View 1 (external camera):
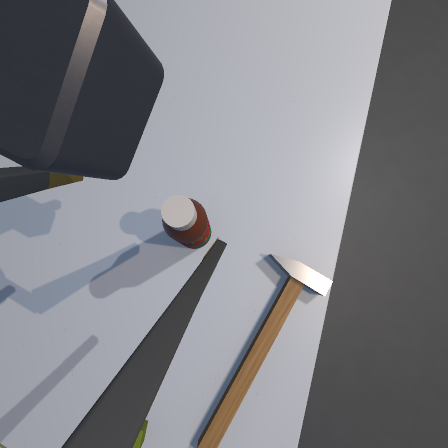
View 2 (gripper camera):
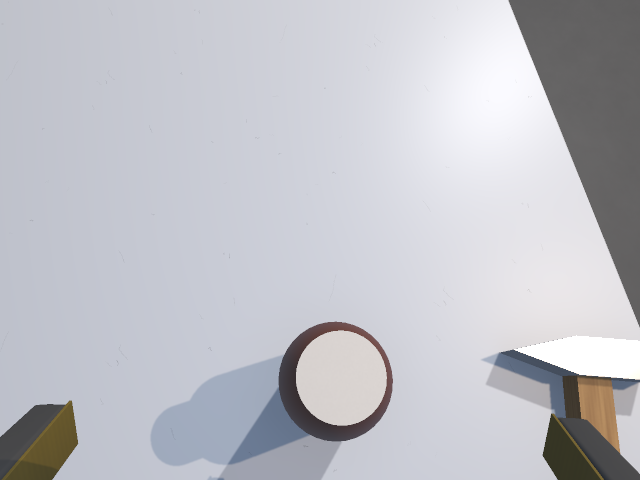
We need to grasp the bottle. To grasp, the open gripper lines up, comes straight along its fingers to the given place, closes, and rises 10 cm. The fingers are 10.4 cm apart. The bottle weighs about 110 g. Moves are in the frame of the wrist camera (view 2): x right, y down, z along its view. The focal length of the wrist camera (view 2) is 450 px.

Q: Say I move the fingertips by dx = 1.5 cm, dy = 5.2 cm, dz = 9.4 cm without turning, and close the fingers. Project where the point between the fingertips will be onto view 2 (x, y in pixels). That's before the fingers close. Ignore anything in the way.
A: (350, 457)

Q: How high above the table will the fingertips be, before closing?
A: 5.1 cm

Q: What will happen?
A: The fingers miss it, and close on air.

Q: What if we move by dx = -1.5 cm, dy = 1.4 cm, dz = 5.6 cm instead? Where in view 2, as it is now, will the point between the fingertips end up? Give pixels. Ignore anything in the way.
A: (269, 400)

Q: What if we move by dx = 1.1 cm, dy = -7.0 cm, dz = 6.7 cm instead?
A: (344, 162)
